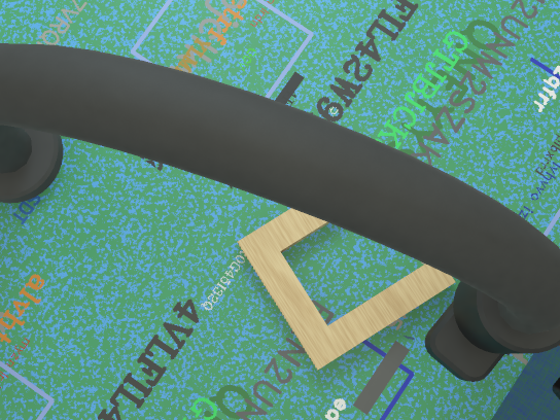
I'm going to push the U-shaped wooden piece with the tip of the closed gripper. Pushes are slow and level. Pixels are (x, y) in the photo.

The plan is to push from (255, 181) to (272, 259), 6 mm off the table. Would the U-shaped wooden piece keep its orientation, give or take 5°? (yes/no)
no

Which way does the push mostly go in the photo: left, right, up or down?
down
